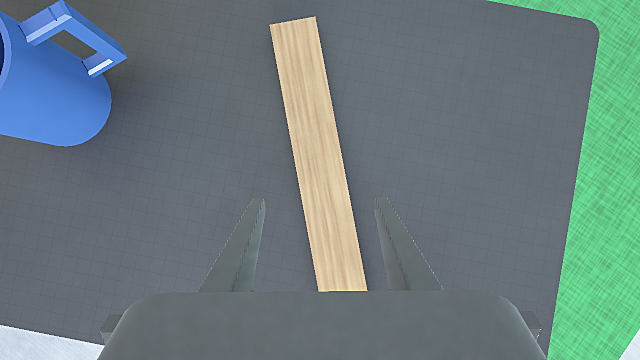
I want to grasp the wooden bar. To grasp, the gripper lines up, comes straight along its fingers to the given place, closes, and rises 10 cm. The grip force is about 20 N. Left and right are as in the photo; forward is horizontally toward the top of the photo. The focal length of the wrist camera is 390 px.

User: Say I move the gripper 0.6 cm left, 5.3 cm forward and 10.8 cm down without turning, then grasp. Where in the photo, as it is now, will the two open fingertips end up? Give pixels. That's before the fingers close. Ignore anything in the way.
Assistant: [278, 130] and [345, 129]

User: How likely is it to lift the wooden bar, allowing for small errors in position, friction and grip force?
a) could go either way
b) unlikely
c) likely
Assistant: a

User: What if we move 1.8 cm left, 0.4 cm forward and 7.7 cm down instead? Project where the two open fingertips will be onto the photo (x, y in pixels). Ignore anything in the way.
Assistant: [253, 197] and [329, 196]

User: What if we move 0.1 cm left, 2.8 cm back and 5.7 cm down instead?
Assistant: [275, 250] and [358, 250]

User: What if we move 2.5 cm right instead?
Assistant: [321, 204] and [430, 203]

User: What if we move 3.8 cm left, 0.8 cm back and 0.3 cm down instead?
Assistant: [181, 221] and [289, 220]

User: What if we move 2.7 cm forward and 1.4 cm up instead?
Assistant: [261, 140] and [378, 139]

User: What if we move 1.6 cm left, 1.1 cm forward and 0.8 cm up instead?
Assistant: [225, 179] and [338, 178]

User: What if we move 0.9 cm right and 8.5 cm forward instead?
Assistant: [286, 19] and [392, 18]

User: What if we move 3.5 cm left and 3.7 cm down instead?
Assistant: [210, 203] and [300, 202]
